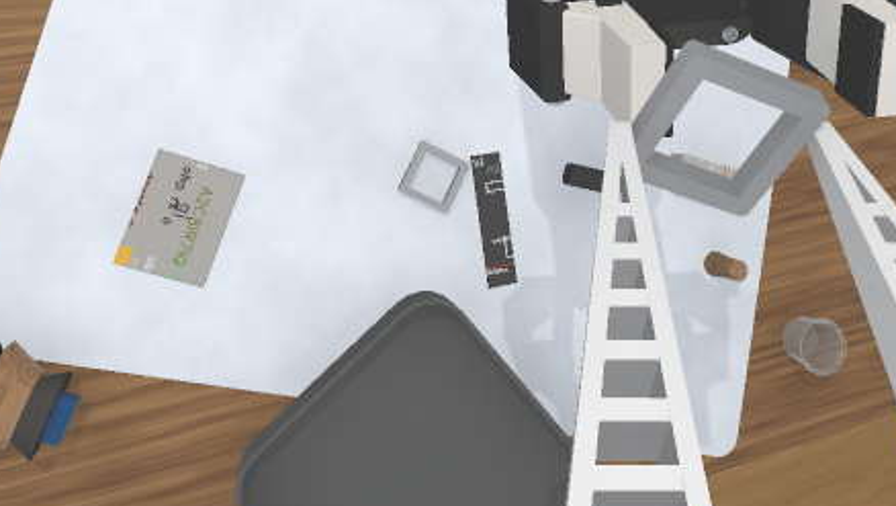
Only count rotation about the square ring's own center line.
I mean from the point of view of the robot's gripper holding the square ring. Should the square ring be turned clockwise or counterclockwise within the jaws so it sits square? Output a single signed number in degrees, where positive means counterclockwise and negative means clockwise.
24.0
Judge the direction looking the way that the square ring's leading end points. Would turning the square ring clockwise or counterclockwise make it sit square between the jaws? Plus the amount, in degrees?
Counterclockwise, 24.0°
